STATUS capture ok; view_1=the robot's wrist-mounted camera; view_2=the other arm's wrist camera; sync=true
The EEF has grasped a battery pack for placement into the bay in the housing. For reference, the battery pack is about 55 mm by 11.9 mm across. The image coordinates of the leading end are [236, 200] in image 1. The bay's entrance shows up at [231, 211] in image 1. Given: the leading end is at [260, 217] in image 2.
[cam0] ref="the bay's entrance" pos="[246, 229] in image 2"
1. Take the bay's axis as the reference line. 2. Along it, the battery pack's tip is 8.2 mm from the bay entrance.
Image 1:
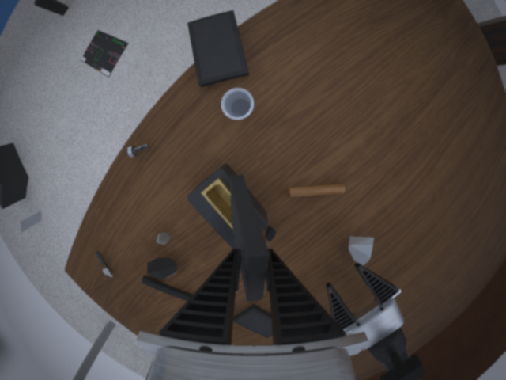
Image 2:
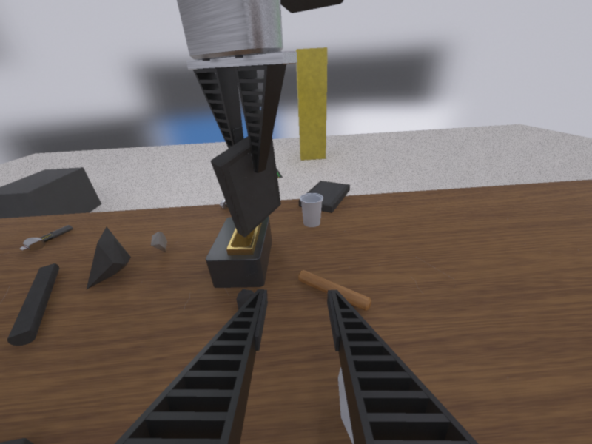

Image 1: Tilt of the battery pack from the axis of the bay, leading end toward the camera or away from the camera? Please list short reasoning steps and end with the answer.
Leading end at [236, 200]
50 mm back along its center line: [246, 240]
If it were straight, that would be at [229, 225]
The difference has a component of 11.5 px away from the camera
At about 1.21 px/mm, that's 11.5 / 1.21 = 9.5 mm
Its rear end leans asin(9.5 / 50) = 11° that way, so its leading end points toward the camera
=> toward
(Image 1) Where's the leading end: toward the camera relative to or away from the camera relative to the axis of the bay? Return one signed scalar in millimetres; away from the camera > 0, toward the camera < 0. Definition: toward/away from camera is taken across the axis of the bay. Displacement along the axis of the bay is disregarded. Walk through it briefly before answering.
Image 1: leading end at [236, 200], bay at [231, 211]
Image 2: leading end at [260, 217], bay at [246, 229]
Let g be the gap along the axis, d the offset away from image 1's camera, and s the offset to the right in image 1
s ≈ 2.1 mm
In image 1 it looks -11.2 mm out along the axis: 0.41 g + 0.91 d - 0.01 s = -11.2
In image 2 it looks 8.7 mm out along the axis: 0.86 g - 0.16 d - 0.49 s = 8.7
Solving: g = 8.3 mm, d = -16.0 mm
=> -16.0
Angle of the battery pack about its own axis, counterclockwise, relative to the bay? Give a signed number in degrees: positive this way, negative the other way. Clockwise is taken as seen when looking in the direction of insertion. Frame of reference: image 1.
-38
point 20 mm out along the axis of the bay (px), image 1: [228, 220]
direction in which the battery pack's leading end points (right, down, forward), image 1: [-0.19, -0.55, 0.81]
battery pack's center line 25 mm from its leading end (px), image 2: [256, 201]
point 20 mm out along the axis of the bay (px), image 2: [243, 211]
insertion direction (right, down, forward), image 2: [0.05, 0.86, 0.50]
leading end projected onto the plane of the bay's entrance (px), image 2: [261, 224]
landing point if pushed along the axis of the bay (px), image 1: [237, 197]
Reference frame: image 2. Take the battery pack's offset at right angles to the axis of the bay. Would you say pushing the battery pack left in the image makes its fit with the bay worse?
No
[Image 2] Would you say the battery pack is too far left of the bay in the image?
No
